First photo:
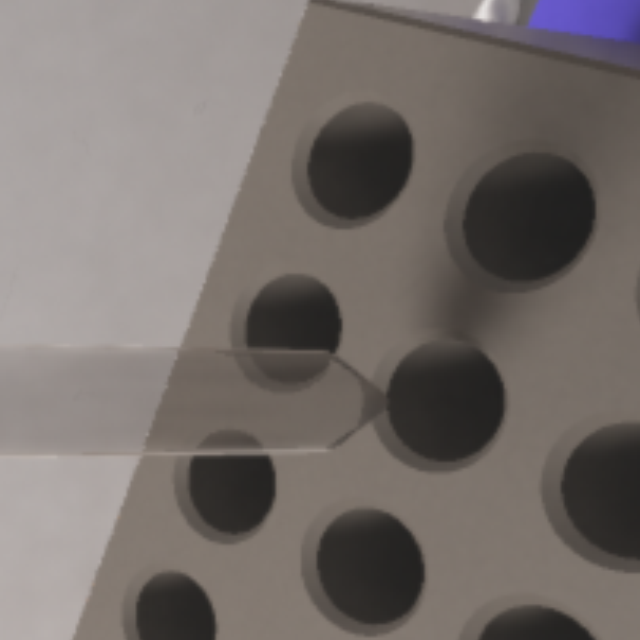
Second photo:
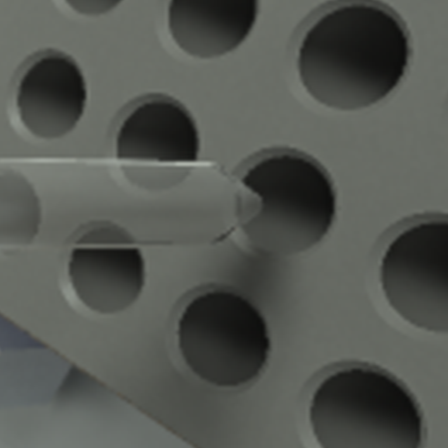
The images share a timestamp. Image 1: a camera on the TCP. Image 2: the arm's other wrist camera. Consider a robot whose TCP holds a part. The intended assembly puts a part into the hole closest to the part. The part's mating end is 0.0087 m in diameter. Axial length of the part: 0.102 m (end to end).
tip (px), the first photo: (375, 401)
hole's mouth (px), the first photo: (435, 400)
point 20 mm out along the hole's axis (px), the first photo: (267, 399)
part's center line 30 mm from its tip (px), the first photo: (120, 401)
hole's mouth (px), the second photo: (277, 205)
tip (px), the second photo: (252, 204)
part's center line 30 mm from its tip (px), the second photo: (40, 204)
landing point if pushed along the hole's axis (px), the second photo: (288, 204)
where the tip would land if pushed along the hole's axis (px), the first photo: (423, 401)
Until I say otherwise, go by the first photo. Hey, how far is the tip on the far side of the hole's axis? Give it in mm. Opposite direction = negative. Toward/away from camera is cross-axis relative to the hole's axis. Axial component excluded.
1.1
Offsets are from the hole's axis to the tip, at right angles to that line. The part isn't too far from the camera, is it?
Yes, it is.
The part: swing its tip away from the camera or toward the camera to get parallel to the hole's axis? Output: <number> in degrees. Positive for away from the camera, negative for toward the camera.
-2
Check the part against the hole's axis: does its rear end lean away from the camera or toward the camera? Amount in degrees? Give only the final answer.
toward, 2°
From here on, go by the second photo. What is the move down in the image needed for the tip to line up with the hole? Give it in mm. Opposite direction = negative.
0.1
